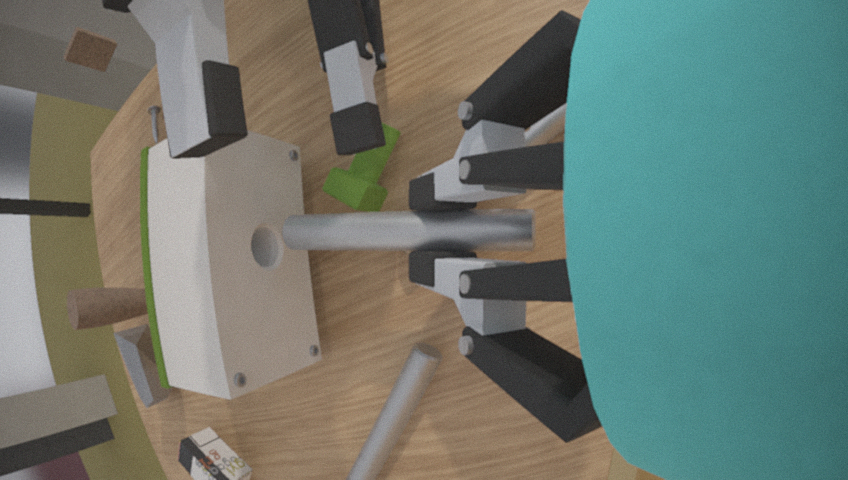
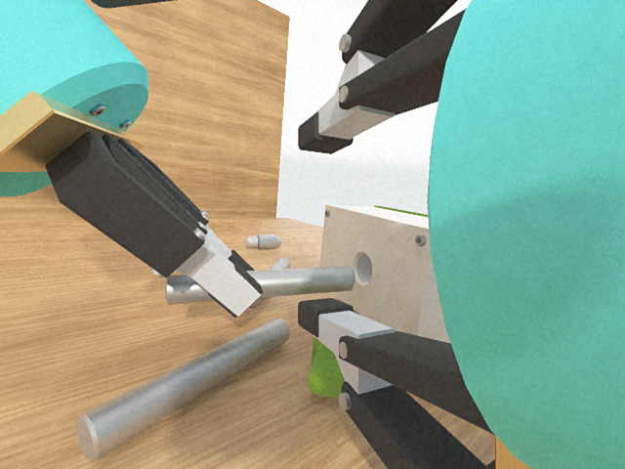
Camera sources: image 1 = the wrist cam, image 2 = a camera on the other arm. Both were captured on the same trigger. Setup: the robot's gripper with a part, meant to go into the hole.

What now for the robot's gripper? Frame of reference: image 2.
Swing the part's tail end 7.6° toward the viewer, pivoting on its tip. Move the part 4.9 mm toward the top of the picture and 2.8 mm away from the viewer. Then push it straight in.
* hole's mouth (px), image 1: [267, 246]
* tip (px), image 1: [291, 232]
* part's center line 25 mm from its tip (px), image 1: [347, 231]
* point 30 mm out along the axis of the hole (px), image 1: [329, 236]
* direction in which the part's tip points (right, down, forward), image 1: [-0.96, 0.00, 0.29]
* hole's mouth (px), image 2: [362, 268]
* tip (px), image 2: [350, 278]
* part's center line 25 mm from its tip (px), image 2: [305, 281]
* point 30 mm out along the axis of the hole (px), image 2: [313, 270]
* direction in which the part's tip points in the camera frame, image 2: [0.95, -0.02, 0.30]
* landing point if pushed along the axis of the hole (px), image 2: [365, 277]
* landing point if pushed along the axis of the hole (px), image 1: [273, 235]

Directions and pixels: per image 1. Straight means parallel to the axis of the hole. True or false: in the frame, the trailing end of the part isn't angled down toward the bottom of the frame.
False
